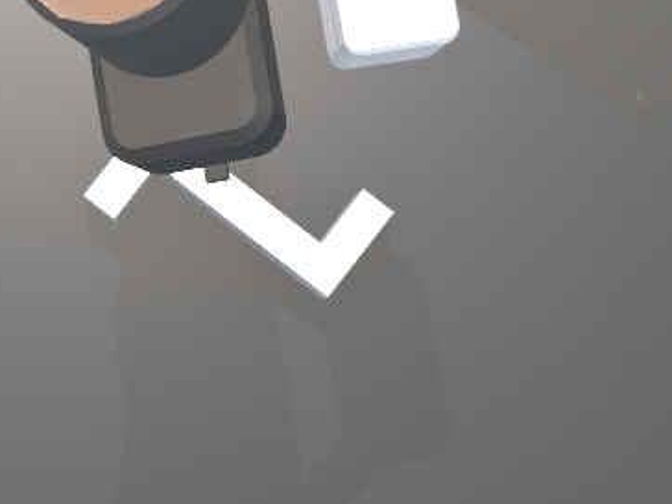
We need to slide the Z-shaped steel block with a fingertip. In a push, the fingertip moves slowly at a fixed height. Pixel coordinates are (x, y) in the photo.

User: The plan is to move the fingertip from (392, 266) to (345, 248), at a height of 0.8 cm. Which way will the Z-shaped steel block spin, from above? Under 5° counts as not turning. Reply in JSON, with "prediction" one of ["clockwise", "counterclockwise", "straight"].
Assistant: {"prediction": "straight"}

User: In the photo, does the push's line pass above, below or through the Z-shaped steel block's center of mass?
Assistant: Through it

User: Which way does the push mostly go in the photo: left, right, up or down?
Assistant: left
